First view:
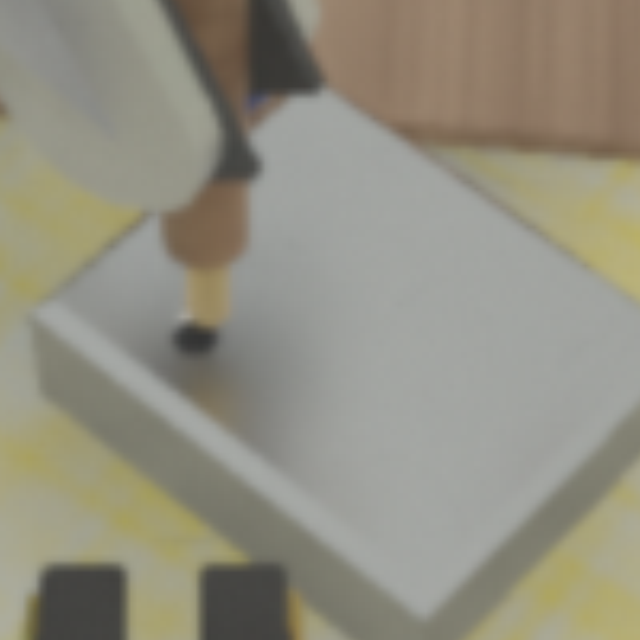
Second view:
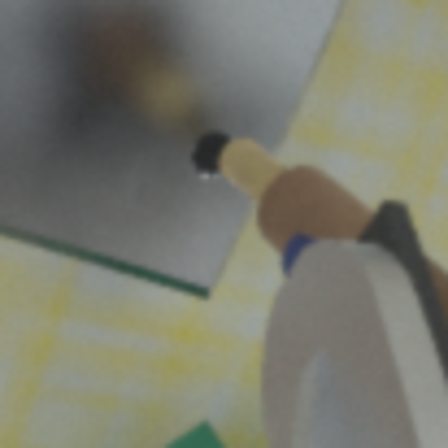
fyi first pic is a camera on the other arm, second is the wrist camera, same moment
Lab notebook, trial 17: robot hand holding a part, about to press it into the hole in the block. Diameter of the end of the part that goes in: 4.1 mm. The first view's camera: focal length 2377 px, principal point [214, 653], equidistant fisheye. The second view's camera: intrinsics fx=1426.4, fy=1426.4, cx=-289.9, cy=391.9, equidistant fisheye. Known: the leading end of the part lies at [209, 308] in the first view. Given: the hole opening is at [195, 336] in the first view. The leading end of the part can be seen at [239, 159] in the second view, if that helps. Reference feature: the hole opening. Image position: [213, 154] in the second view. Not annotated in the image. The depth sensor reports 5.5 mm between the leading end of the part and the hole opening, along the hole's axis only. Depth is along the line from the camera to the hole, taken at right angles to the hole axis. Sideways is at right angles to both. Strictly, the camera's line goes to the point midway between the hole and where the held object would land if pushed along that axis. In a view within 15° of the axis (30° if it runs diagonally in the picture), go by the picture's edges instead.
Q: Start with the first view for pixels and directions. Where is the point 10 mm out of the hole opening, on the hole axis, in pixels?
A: [193, 272]

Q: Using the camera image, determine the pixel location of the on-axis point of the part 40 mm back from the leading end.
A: [195, 24]

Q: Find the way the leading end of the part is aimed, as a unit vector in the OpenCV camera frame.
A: [0.02, 0.43, 0.90]

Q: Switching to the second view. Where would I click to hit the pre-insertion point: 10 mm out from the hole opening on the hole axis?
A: [255, 193]

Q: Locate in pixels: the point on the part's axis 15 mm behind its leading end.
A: [315, 224]

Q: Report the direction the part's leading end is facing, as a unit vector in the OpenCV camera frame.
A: [-0.10, -0.49, 0.87]

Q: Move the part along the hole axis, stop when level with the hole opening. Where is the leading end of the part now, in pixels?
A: [217, 138]

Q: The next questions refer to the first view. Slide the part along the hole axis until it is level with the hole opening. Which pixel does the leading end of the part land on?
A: [210, 342]

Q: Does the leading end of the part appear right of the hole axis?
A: Yes

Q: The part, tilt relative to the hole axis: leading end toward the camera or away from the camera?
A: Away

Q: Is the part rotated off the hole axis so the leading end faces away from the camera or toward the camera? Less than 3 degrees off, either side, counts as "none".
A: none
